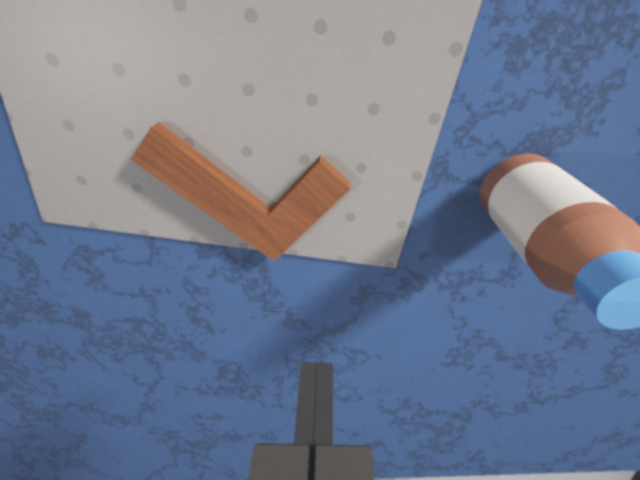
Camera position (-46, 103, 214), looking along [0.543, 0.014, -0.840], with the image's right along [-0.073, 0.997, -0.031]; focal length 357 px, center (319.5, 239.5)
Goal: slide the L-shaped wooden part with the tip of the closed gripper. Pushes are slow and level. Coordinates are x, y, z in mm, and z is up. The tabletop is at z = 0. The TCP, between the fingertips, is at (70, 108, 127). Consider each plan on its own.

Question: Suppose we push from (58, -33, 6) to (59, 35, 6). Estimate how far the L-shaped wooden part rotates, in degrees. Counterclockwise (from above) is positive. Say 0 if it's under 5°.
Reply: -16

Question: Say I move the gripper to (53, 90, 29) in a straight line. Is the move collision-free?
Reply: Yes.

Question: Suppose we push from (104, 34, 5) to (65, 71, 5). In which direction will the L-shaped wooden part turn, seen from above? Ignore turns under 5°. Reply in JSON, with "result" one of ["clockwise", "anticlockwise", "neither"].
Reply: {"result": "anticlockwise"}

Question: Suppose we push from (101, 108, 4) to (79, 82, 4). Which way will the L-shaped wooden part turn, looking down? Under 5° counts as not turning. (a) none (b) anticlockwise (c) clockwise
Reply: a

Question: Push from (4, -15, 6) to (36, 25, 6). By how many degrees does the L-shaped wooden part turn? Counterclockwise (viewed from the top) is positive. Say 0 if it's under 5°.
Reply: 0

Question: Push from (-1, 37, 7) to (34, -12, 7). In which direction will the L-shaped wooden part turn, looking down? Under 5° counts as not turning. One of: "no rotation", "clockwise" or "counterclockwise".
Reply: counterclockwise

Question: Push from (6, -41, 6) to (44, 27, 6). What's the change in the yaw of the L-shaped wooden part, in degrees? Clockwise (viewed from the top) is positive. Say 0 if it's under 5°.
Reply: 0

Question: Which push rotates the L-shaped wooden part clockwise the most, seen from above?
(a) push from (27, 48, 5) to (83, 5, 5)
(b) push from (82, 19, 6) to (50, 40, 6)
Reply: (b)
